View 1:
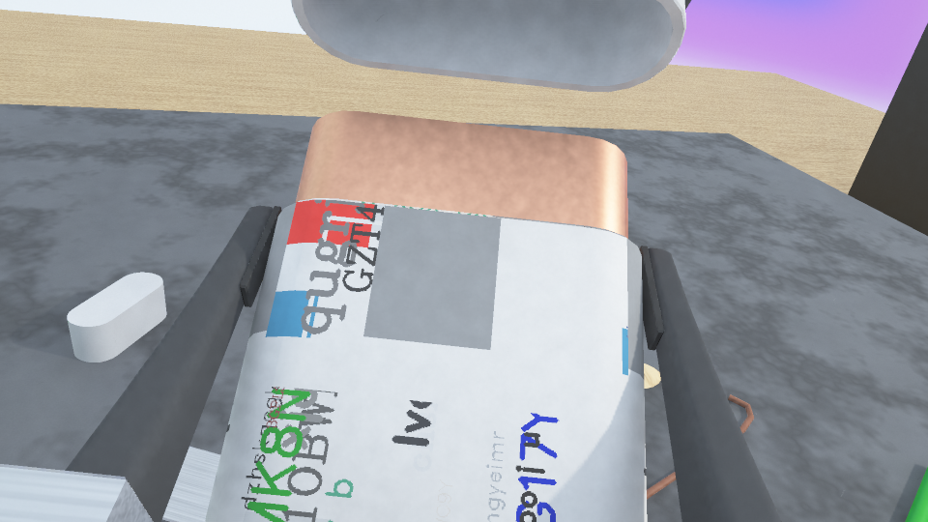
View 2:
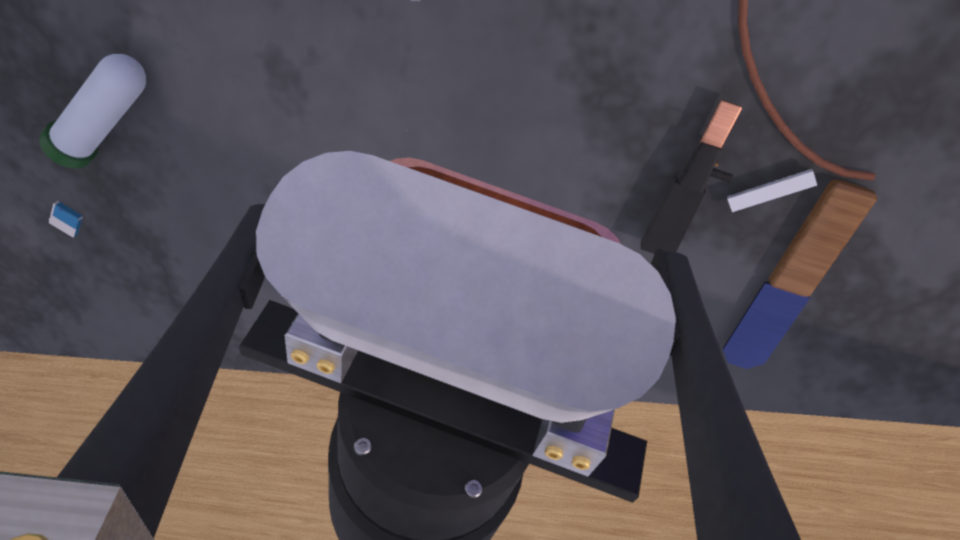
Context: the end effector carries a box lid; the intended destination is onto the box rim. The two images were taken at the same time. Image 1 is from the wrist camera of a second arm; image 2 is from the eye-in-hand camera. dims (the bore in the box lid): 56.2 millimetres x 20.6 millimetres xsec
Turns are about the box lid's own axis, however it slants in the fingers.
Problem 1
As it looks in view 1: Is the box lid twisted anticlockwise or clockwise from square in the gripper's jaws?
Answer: Anticlockwise

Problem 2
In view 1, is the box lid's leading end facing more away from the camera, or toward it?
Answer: Toward

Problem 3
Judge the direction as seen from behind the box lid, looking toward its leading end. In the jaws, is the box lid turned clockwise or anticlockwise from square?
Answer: Clockwise

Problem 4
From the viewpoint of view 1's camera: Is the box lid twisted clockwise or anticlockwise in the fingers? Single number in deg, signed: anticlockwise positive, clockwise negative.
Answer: 14.0

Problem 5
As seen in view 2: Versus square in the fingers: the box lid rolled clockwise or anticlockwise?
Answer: Clockwise
